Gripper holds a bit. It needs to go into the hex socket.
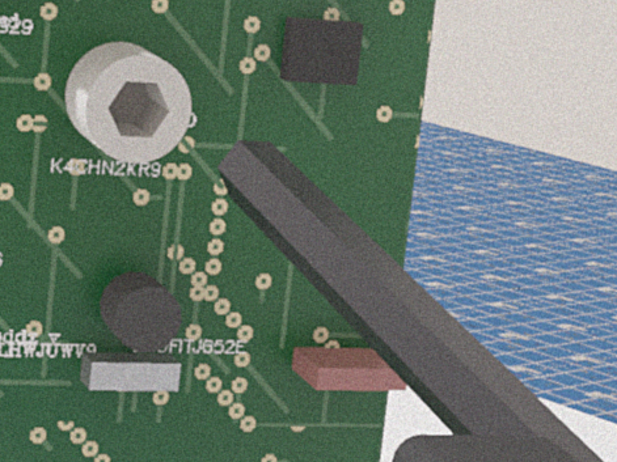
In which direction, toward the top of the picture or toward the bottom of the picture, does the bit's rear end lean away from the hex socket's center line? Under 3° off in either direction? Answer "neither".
down

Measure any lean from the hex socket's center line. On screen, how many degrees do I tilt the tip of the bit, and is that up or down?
7°, down

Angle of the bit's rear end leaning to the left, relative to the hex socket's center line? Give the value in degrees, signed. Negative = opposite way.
-1

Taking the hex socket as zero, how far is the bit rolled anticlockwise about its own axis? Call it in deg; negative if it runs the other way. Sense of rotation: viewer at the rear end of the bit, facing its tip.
-1

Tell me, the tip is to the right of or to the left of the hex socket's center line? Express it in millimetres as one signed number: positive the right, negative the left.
0.3

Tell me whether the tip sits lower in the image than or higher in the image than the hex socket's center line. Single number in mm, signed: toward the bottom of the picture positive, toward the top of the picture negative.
-1.1

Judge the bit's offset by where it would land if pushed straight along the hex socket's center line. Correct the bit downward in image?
Yes

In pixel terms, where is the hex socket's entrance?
(138,109)

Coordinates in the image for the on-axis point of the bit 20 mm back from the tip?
(345,265)

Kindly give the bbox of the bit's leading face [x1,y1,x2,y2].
[217, 138, 278, 196]

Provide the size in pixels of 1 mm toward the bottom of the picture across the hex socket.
11.6

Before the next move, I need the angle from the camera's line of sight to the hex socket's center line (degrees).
19

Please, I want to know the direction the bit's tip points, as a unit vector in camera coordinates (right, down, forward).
[-0.34, -0.34, 0.87]

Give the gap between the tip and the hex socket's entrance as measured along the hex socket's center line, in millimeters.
29.4

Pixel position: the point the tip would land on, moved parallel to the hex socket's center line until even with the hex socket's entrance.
(141,96)
